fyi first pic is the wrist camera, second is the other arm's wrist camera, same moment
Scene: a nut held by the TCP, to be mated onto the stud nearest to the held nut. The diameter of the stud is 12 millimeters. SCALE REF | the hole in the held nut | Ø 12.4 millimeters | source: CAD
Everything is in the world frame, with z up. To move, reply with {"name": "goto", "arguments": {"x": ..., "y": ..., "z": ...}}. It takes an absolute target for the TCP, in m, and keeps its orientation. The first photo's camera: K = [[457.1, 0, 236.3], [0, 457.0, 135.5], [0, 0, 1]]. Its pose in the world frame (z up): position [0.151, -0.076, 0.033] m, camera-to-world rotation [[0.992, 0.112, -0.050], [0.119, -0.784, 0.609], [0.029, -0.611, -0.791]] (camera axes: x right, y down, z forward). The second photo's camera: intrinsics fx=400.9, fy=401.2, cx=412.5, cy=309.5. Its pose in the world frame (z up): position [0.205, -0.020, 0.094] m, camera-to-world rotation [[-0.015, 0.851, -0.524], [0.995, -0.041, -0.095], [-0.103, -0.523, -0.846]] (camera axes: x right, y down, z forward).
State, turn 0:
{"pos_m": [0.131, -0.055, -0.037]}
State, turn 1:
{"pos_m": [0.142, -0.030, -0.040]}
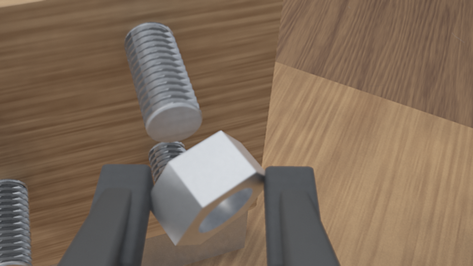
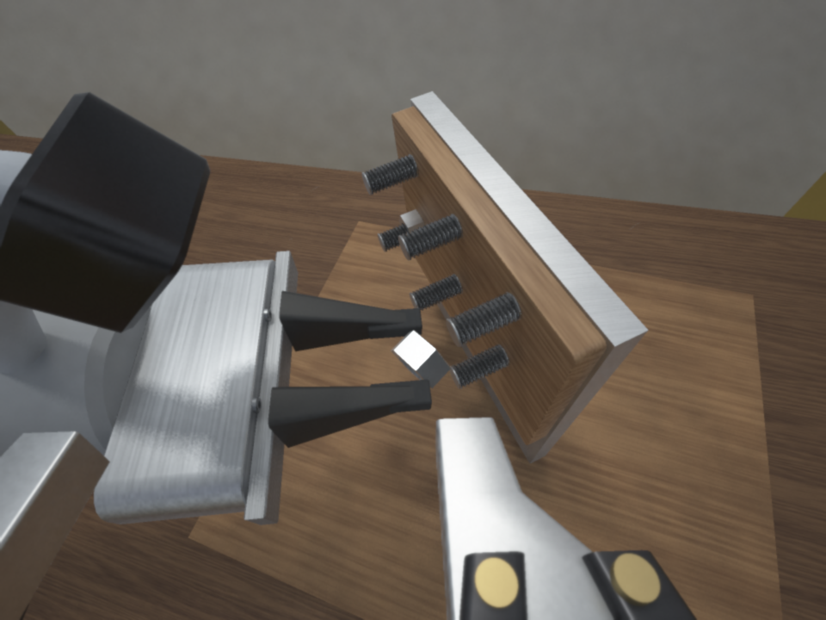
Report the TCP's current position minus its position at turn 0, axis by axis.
[0.011, 0.025, -0.003]

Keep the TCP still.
{"name": "goto", "arguments": {"x": 0.142, "y": -0.030, "z": -0.040}}
